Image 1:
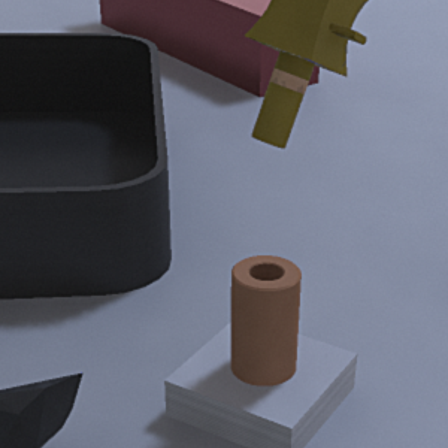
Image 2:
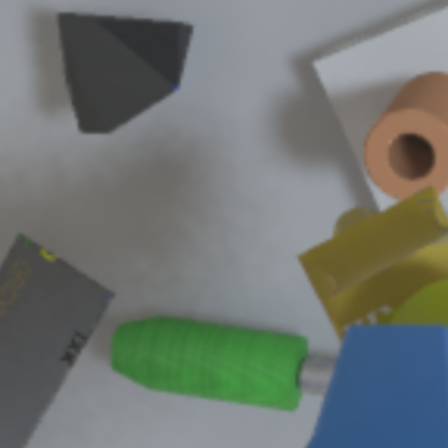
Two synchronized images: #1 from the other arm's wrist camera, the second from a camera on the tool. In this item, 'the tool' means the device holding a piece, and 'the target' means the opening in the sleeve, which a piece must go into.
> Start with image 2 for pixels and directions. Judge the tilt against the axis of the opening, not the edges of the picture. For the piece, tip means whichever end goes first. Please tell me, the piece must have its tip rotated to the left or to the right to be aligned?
To the right.
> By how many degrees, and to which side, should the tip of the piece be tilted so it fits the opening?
25° to the right
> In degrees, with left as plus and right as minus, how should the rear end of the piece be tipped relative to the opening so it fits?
+25°
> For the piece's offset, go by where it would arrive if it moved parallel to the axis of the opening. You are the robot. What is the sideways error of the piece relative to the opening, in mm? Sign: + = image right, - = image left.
-2 mm
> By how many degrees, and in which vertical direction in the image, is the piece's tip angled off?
3° down
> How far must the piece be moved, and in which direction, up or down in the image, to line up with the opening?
2 mm up
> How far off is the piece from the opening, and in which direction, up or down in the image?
2 mm down
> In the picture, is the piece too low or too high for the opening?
It's too low in the picture.
